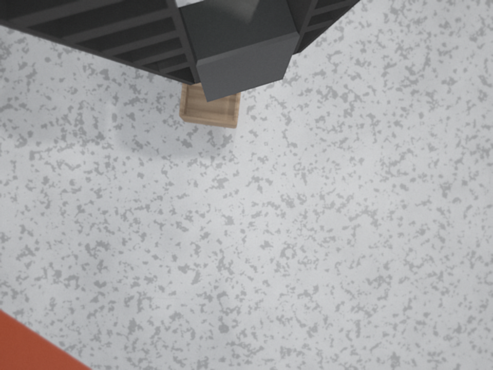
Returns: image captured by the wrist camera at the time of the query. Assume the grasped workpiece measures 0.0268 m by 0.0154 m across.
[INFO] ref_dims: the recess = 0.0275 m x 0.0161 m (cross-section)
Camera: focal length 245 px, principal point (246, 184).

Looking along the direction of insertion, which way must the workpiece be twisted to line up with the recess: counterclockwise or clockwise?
clockwise
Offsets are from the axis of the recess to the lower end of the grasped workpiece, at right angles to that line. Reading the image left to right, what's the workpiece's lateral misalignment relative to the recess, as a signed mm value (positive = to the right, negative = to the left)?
+13 mm
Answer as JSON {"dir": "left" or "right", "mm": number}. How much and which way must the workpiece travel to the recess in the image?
{"dir": "left", "mm": 13}
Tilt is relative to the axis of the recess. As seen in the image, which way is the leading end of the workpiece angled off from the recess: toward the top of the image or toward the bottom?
bottom
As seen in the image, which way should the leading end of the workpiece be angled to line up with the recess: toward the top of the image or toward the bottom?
top
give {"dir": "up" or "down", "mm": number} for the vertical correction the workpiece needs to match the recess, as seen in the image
{"dir": "up", "mm": 4}
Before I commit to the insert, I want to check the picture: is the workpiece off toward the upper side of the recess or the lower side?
It's off toward the lower side in the picture.
